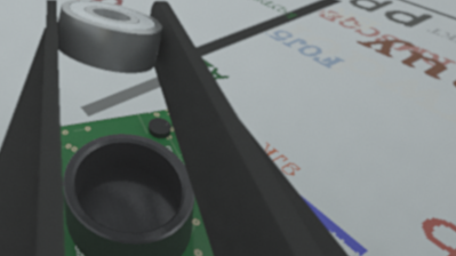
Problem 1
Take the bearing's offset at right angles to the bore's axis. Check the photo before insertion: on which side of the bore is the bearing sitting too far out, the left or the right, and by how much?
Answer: The left, 5.9 mm
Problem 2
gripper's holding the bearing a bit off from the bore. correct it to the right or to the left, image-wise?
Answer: to the right
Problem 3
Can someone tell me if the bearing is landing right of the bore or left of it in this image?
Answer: It's landing left of it.
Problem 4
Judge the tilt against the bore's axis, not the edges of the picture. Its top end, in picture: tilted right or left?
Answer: right
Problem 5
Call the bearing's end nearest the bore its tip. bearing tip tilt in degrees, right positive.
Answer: -12
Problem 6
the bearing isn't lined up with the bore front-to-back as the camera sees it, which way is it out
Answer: back, away from the camera
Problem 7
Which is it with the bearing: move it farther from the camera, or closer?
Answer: Move it closer to the camera, 13.4 mm.
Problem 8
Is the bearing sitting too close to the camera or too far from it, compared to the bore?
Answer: Too far
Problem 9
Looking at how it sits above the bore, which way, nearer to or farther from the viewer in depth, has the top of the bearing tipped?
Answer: Away from the viewer
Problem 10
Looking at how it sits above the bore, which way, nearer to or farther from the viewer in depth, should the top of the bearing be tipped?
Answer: Toward the viewer
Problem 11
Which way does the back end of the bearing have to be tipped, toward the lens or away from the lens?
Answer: Toward the lens
